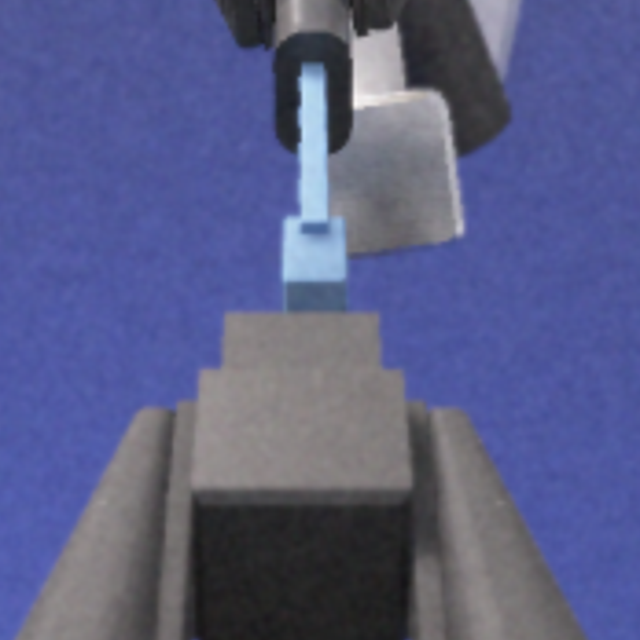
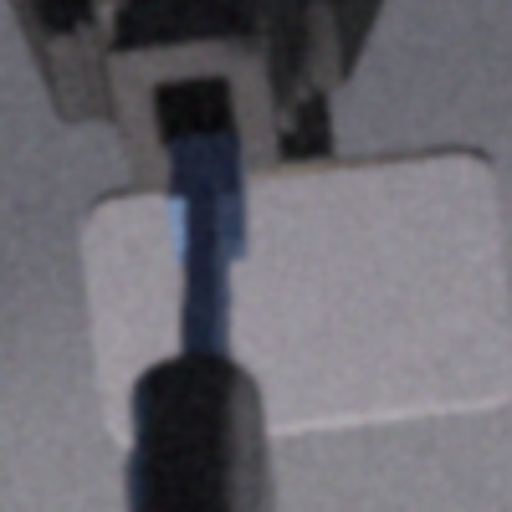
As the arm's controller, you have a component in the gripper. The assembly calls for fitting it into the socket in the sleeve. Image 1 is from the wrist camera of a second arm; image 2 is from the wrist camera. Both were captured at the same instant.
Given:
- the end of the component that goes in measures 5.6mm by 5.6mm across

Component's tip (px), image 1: (315,306)
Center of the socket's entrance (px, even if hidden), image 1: (301,374)
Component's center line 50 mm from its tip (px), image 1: (312,64)
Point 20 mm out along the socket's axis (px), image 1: (301,241)
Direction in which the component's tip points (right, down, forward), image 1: [0.00, 0.41, -0.91]
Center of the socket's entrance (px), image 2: (195,113)
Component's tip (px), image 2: (209,166)
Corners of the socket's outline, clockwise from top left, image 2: (150,83), (228,73), (239,142), (162,152)
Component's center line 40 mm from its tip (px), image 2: (204,437)
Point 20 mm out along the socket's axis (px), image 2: (193,235)
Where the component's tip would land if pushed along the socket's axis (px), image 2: (209,107)
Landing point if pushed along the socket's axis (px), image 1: (316,377)
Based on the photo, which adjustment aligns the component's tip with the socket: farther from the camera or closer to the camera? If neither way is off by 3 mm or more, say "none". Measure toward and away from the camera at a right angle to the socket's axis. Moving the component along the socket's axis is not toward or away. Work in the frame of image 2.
none
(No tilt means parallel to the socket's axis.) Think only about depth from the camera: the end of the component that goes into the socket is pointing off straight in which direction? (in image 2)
Away from the camera
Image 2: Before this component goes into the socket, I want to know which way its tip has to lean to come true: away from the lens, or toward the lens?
Toward the lens
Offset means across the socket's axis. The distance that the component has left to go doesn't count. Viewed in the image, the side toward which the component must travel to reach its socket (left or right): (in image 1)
Left
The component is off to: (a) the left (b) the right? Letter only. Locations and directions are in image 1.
b
